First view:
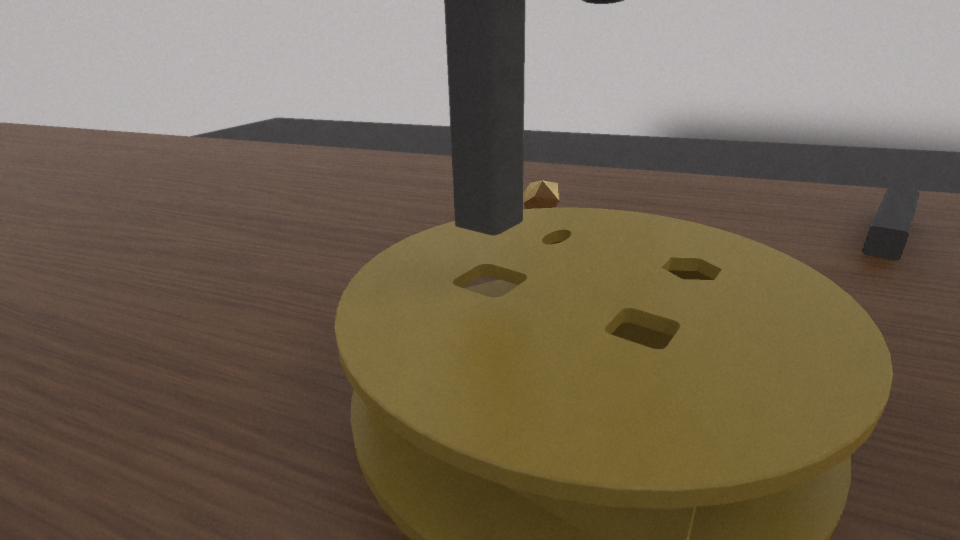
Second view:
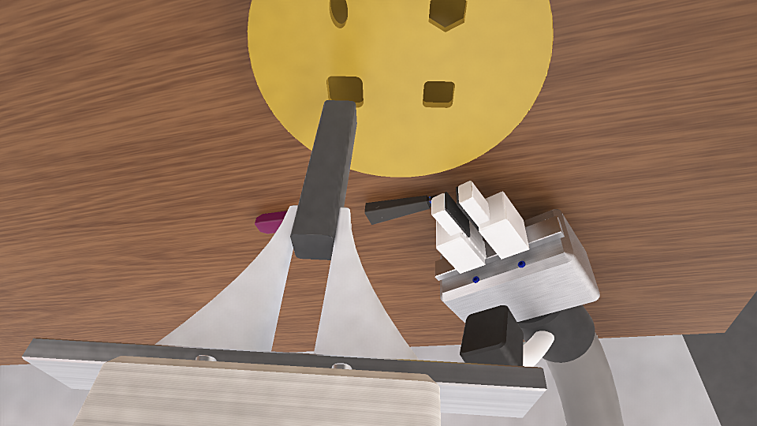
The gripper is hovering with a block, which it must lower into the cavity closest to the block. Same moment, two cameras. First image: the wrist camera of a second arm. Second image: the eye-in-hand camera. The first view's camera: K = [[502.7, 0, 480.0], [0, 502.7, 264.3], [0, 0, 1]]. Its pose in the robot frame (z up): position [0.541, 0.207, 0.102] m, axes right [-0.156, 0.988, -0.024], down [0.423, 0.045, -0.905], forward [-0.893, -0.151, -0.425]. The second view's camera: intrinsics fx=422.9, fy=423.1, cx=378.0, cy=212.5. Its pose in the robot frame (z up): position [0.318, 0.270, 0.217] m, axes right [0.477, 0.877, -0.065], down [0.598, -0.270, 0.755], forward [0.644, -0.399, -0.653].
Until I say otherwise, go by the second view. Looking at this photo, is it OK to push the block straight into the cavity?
Yes. It's lined up and straight, so guide it straight in.
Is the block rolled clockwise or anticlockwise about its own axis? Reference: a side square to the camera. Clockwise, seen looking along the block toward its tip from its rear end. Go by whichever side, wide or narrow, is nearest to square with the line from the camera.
Anticlockwise
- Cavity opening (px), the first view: [490, 279]
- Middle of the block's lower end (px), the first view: [489, 223]
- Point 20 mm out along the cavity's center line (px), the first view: [488, 215]
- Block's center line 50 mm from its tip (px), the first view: [485, 25]
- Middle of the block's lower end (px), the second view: [340, 113]
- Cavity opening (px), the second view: [345, 92]
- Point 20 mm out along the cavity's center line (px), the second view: [340, 116]
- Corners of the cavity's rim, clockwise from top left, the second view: [325, 75], [362, 76], [363, 107], [329, 106]
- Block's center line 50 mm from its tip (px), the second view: [325, 190]
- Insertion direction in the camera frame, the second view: [0.06, -0.75, 0.65]
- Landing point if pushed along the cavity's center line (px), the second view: [345, 92]
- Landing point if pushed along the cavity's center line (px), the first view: [490, 279]
